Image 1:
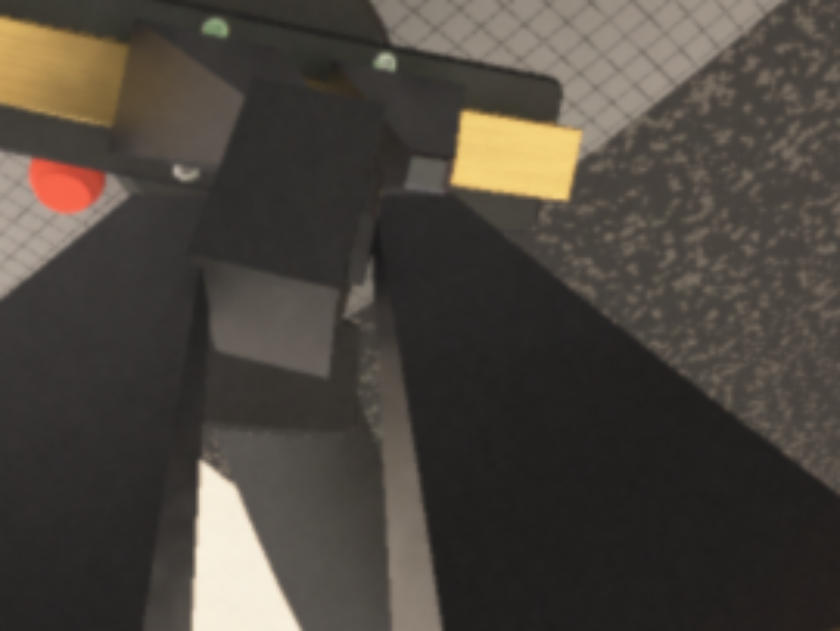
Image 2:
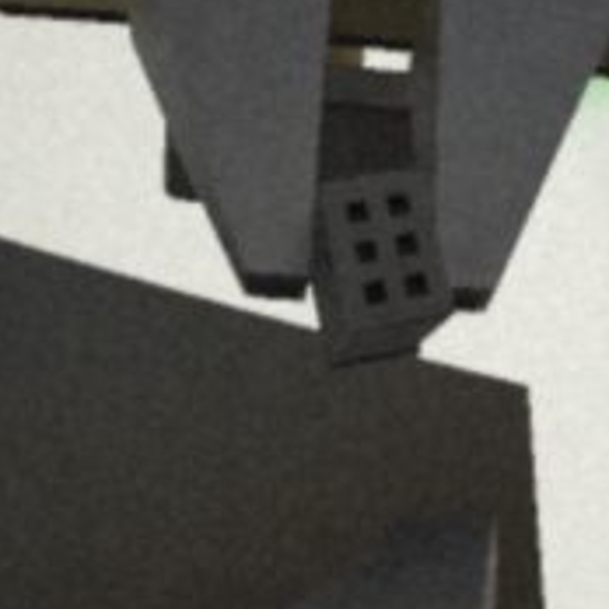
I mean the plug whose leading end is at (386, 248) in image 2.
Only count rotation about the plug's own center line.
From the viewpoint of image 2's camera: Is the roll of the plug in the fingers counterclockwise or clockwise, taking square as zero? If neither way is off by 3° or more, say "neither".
counterclockwise
